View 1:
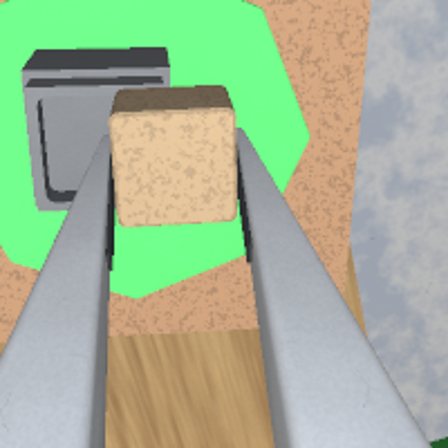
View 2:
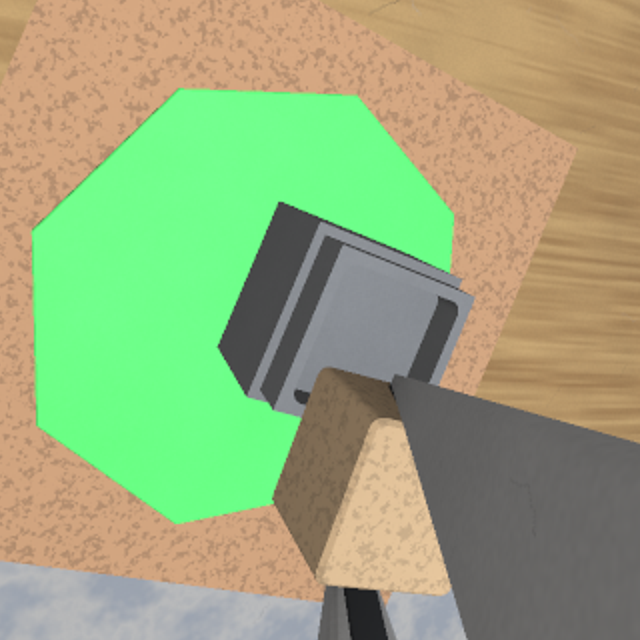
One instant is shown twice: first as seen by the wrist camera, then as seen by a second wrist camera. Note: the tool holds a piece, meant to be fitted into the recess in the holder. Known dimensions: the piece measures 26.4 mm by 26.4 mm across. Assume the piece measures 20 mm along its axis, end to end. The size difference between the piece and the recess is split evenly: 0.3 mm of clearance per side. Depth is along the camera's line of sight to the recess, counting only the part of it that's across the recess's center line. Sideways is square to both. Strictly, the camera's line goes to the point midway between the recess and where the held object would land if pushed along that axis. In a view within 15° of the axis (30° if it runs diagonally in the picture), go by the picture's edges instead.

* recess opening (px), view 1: [98, 149]
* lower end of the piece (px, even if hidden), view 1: [173, 139]
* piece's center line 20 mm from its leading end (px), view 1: [175, 170]
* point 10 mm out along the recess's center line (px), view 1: [96, 165]
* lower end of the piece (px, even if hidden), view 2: [354, 444]
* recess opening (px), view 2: [379, 350]
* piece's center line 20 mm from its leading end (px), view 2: [414, 513]
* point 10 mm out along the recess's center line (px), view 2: [408, 374]
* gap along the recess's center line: 1 mm
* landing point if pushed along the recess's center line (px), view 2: [352, 442]
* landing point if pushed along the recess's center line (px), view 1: [173, 138]

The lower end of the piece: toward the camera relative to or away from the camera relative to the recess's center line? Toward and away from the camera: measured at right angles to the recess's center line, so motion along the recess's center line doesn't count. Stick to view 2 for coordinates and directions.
away

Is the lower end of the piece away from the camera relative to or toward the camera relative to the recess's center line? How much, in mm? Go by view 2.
away, 10 mm

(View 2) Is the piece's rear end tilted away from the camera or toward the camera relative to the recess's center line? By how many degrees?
0 degrees

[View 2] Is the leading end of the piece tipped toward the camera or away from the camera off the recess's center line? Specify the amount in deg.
0 degrees

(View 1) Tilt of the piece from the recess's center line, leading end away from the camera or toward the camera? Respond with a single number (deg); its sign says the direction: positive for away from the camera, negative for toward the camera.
1
